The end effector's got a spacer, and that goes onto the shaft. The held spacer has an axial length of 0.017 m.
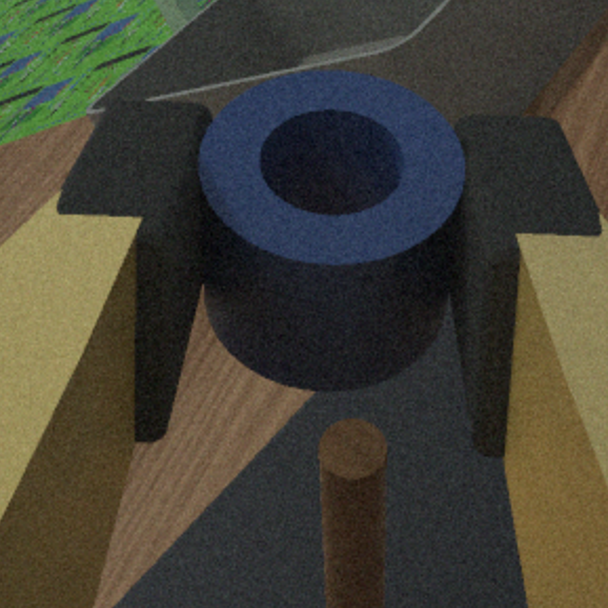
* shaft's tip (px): [352, 448]
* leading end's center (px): [325, 290]
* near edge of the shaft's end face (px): [353, 478]
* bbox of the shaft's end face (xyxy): [318, 418, 386, 478]
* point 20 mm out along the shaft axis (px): [350, 334]

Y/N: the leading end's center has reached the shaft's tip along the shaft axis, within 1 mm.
no
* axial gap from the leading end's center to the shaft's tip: 27.0 mm
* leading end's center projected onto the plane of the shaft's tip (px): [331, 450]

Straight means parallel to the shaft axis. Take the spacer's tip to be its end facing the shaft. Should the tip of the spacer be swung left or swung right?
It should be swung right.

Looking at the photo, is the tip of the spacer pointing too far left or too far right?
It's pointing too far left.

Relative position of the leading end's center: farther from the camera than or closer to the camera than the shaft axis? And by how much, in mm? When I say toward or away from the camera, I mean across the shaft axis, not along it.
closer, 0.2 mm

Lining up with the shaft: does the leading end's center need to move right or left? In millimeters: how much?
right, 2.3 mm
